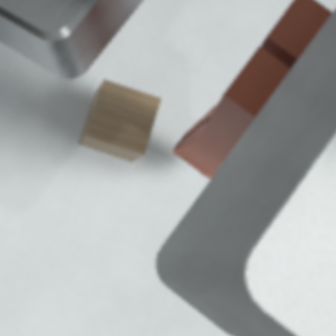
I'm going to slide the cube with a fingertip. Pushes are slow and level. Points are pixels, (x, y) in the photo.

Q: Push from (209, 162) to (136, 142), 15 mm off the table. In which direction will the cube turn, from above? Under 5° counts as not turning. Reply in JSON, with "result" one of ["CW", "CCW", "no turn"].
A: {"result": "CW"}
